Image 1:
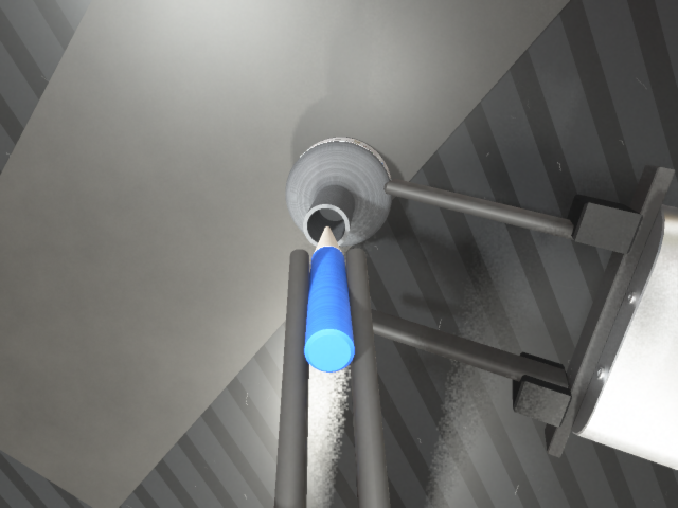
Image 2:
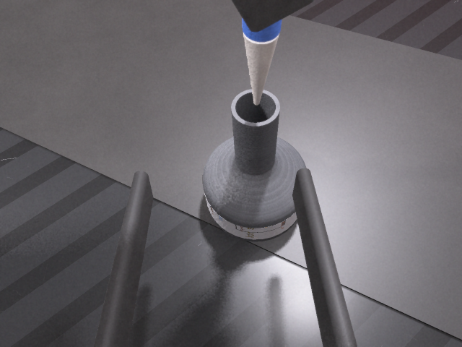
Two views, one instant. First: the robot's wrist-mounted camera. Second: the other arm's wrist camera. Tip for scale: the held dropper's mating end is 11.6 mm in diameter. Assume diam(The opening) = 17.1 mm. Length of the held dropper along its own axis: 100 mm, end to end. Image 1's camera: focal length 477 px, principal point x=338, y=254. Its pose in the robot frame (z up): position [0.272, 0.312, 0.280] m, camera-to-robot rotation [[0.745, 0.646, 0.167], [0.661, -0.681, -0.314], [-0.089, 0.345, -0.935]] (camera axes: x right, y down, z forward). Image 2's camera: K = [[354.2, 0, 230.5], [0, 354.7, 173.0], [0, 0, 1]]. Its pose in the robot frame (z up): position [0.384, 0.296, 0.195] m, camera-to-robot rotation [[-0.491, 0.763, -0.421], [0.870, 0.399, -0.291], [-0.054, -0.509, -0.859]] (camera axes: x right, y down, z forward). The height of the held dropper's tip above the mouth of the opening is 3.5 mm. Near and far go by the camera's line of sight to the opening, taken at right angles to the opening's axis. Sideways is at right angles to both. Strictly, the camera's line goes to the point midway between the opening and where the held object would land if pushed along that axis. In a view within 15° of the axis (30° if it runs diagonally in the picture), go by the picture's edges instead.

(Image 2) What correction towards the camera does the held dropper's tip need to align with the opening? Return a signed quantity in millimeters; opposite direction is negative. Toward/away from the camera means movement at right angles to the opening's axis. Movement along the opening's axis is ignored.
-0.9
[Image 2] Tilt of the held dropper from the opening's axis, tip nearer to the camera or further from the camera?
further
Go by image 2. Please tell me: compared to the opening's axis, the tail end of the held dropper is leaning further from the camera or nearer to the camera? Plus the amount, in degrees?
6 deg nearer
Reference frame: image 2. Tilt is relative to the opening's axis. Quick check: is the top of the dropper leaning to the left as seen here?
No.
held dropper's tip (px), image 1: x=327, y=228
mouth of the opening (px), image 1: x=326, y=227
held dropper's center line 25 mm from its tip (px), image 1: x=327, y=248
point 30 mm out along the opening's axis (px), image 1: x=317, y=249
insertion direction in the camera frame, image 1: [0.09, -0.34, 0.93]
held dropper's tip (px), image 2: x=256, y=102
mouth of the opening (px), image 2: x=255, y=106
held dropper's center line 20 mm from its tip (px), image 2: x=258, y=70
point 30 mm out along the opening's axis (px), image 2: x=255, y=49
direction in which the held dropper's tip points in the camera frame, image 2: [0.03, 0.41, 0.91]
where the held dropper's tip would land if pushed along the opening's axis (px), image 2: x=256, y=108
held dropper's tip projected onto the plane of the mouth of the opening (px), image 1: x=328, y=226
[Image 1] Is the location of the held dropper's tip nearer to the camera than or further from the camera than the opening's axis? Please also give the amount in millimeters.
0.6 mm nearer
